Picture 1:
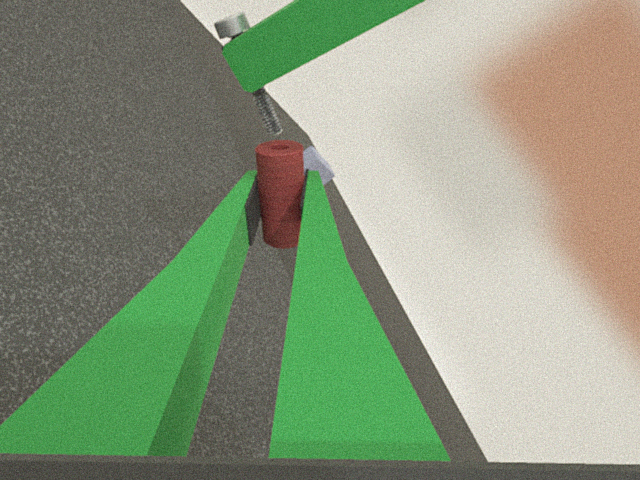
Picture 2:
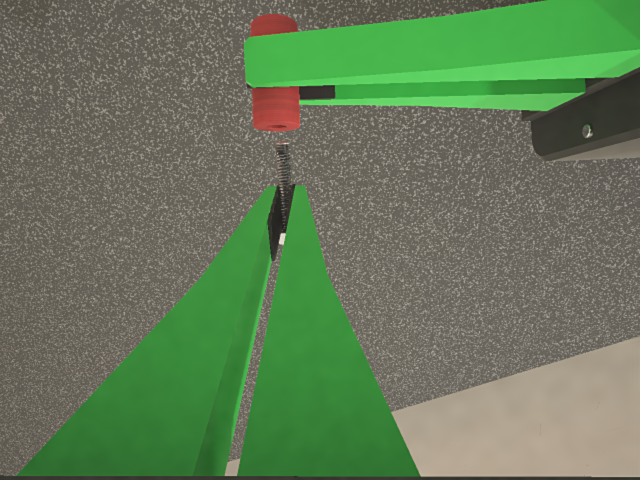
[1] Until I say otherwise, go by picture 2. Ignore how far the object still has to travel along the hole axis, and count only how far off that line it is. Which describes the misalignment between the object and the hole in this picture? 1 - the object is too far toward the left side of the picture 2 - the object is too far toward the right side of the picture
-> 2

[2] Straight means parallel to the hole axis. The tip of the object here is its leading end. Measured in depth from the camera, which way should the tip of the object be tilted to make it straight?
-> Away from the camera

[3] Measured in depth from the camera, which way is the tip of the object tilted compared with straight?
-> Toward the camera

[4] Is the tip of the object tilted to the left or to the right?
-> The tip is tilted to the left.

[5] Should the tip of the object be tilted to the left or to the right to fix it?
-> The tip should be tilted to the right.

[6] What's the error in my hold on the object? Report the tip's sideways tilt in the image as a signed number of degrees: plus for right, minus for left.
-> -2°
